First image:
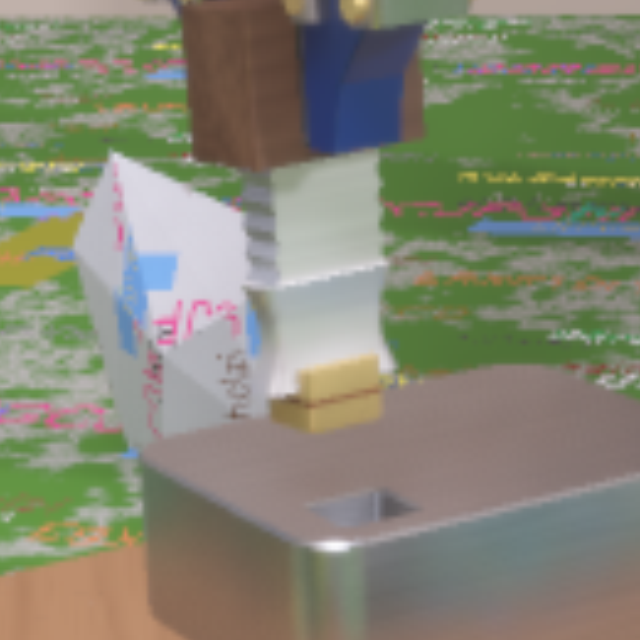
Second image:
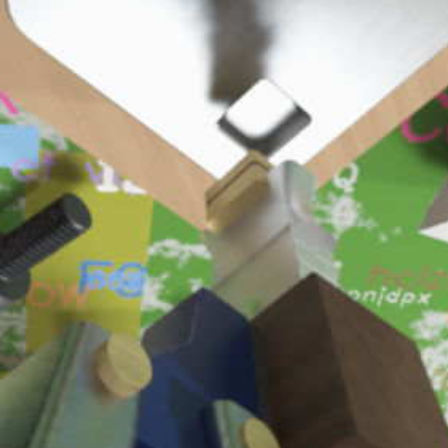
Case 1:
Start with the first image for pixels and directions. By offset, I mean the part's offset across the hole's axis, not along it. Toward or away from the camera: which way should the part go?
Away from the camera
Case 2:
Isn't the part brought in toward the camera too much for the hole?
Yes
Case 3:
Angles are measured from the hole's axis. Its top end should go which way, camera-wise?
Toward the camera.
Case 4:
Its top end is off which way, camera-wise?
Away from the camera.
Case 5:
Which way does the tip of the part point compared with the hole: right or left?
Right
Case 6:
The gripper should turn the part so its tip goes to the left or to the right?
So the tip goes to the left.
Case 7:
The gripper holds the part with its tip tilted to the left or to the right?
The tip is tilted to the right.
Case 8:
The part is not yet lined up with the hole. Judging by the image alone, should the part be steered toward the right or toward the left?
Toward the right
